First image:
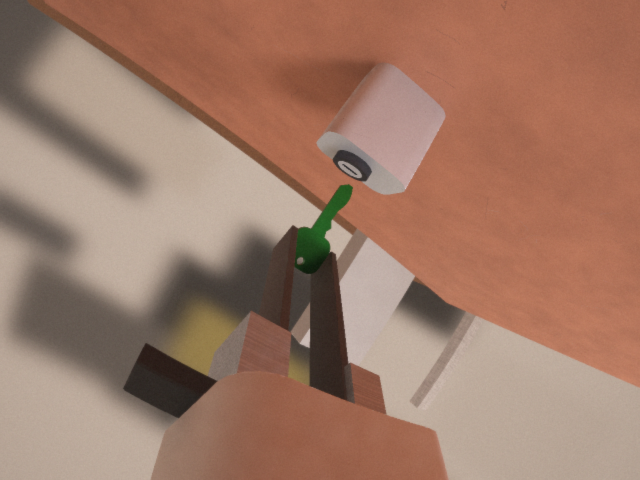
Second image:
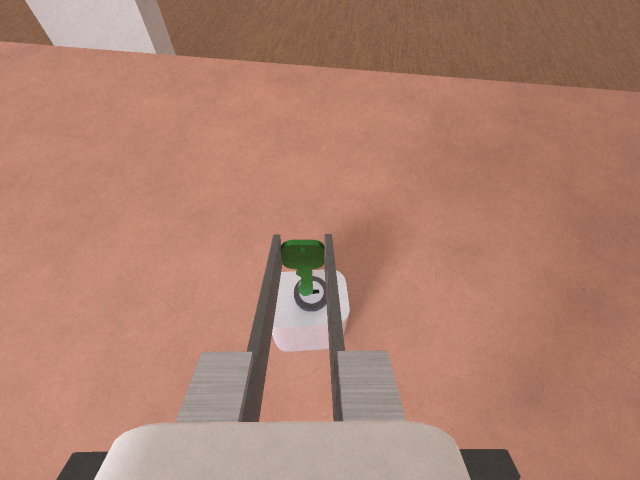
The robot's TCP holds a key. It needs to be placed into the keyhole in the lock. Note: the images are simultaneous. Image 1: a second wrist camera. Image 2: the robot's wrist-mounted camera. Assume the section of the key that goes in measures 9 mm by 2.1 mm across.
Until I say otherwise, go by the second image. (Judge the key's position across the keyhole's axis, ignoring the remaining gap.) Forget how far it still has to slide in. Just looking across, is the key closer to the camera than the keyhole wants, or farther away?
closer
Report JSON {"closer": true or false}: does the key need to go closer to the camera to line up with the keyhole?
{"closer": false}
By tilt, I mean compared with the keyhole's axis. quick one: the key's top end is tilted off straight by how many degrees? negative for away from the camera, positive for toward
-4°
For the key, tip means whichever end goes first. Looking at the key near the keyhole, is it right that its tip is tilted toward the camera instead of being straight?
Yes
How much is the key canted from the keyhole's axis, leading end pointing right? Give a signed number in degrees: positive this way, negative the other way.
0
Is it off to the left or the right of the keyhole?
left
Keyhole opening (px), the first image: (349, 169)
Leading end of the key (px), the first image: (350, 185)
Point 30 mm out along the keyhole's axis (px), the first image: (319, 215)
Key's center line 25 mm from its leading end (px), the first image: (323, 225)
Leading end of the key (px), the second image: (305, 294)
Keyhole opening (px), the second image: (311, 291)
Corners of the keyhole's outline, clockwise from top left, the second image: (303, 290), (319, 289), (319, 293), (303, 294)
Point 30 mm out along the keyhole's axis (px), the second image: (310, 268)
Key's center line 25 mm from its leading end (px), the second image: (303, 271)
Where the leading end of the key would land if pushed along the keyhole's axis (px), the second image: (305, 300)
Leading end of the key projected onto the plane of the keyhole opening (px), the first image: (358, 172)
